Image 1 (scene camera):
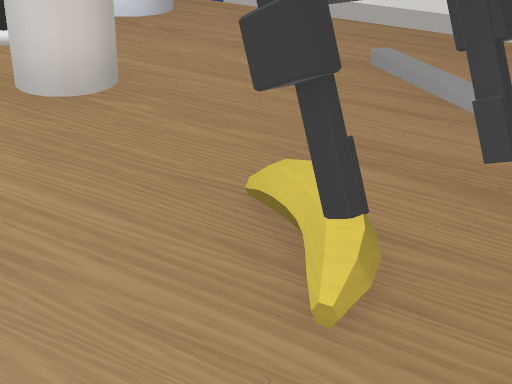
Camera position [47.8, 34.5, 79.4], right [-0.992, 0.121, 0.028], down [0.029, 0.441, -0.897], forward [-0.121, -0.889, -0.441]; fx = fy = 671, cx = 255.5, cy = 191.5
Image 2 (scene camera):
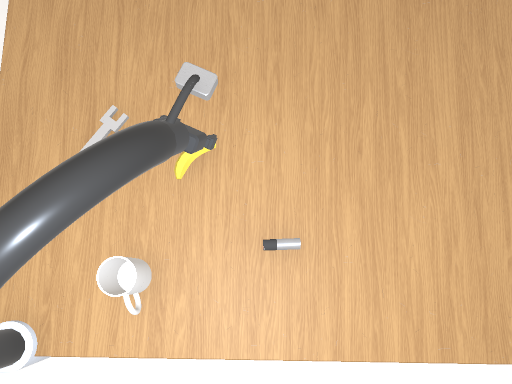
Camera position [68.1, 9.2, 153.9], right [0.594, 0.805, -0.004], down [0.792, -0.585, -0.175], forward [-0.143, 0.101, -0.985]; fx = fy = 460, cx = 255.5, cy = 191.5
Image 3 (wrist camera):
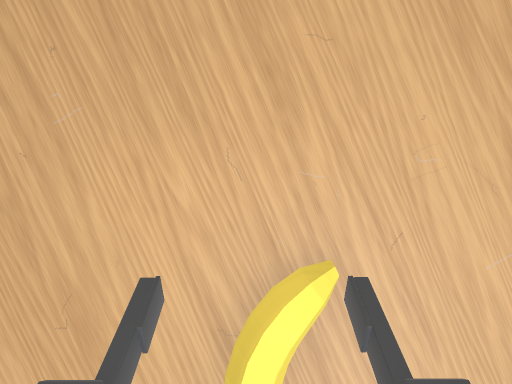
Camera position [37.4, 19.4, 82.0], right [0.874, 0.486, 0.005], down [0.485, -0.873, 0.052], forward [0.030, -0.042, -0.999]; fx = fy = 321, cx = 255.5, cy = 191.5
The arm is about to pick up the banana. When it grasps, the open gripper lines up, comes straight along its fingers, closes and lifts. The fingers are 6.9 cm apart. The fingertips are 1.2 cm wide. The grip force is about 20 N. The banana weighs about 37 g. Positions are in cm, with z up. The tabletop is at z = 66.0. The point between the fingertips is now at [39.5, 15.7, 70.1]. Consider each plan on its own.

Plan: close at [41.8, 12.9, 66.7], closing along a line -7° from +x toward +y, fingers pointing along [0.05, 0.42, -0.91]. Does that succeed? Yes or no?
Yes

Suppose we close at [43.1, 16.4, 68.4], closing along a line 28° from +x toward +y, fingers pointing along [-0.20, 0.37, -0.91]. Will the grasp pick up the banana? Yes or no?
No

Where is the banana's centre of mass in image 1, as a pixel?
[320, 219]

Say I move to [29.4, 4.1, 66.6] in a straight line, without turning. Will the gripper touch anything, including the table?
Yes.

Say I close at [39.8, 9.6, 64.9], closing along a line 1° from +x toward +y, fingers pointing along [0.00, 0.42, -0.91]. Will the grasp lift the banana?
No.

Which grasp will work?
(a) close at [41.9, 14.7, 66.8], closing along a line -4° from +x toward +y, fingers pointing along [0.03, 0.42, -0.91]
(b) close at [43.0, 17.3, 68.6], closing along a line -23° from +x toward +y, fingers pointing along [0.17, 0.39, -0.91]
(a)

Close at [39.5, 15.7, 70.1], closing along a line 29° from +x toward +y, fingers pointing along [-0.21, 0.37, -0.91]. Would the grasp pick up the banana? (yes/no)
no
